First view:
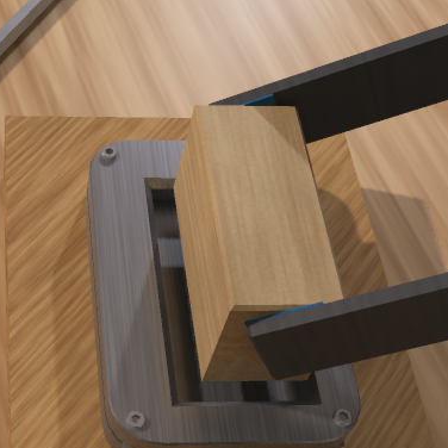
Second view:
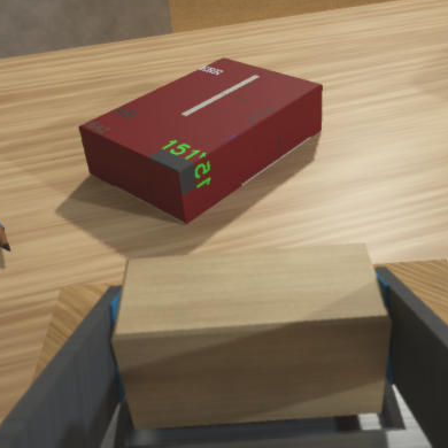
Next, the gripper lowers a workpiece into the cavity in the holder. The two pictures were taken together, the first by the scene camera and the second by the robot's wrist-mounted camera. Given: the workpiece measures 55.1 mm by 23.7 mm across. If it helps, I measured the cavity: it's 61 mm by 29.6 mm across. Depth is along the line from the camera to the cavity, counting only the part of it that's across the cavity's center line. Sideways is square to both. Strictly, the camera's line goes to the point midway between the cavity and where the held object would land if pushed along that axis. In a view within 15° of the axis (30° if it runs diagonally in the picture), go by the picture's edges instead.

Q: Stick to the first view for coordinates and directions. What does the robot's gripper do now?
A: It's lined up and straight, so guide it straight in.
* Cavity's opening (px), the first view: [226, 282]
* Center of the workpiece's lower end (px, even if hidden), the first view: [235, 279]
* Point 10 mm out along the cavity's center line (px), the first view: [235, 258]
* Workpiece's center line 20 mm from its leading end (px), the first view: [254, 229]
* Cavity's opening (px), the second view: [254, 376]
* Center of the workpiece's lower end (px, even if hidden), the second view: [254, 378]
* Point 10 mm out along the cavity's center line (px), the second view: [252, 348]
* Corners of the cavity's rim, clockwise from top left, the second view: [137, 337], [365, 321], [395, 422], [122, 441]
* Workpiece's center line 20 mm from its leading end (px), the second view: [250, 320]
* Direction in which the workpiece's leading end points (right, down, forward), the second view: [0.07, 0.84, 0.54]
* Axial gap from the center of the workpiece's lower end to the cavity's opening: 1 mm
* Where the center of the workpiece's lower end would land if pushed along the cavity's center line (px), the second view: [255, 382]
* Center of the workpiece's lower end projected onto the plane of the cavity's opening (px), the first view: [233, 282]
